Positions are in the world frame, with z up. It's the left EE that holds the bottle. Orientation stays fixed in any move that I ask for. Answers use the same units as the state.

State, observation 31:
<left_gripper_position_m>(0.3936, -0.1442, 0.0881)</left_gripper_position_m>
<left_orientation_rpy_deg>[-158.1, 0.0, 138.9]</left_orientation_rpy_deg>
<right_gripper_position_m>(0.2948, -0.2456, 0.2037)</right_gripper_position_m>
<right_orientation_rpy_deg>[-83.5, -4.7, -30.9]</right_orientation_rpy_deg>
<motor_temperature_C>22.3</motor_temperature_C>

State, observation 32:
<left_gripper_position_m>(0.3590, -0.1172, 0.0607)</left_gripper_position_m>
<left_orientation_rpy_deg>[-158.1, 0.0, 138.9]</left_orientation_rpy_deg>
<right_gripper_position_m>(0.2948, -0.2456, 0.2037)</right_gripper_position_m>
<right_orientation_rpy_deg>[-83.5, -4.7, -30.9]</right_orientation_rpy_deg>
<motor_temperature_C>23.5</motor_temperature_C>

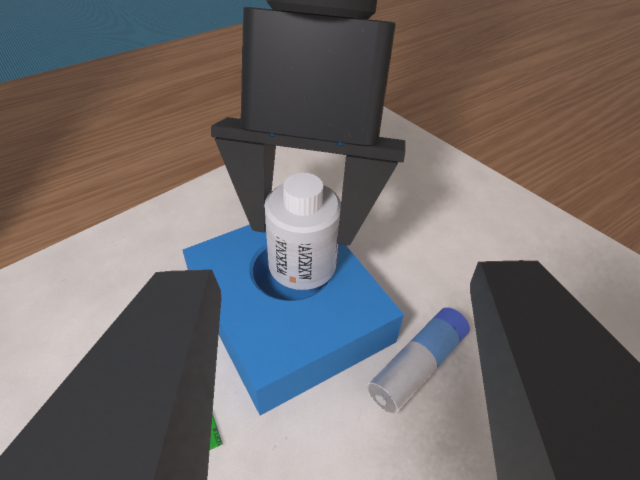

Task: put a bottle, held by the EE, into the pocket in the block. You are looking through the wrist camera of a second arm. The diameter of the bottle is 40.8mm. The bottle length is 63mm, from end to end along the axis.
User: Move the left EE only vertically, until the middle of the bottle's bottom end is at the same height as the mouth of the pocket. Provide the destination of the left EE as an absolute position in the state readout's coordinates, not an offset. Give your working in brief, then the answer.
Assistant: Now at (0.3590, -0.1172, 0.0607)
Move by (0.0000, 0.0000, -0.0021)
x: 0.3590 + 0.0000 = 0.3590
y: -0.1172 + 0.0000 = -0.1172
z: 0.0607 - 0.0021 = 0.0586
So: (0.3590, -0.1172, 0.0586)
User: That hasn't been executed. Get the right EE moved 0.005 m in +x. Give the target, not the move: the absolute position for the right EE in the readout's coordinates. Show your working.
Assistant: Now at (0.2948, -0.2456, 0.2037)
Move by (0.0050, 0.0000, 0.0000)
x: 0.2948 + 0.0050 = 0.2998
y: -0.2456 + 0.0000 = -0.2456
z: 0.2037 + 0.0000 = 0.2037
So: (0.2998, -0.2456, 0.2037)
